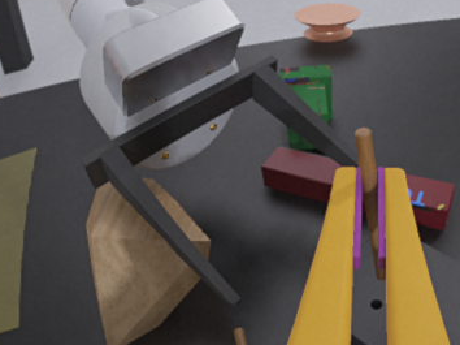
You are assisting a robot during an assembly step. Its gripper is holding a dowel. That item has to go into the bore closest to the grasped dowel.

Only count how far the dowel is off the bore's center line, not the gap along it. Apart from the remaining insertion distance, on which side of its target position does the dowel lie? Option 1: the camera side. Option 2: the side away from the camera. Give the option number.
1

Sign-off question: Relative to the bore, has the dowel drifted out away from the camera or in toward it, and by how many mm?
In toward the camera, 2.2 mm

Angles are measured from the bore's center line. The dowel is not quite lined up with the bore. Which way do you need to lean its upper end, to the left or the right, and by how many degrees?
To the right, 6°

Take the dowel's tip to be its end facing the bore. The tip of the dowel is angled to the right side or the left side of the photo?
It is angled to the right side.

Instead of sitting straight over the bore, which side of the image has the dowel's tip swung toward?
Right

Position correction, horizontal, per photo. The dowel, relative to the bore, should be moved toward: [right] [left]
Left

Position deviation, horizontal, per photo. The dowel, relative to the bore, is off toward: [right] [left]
Right
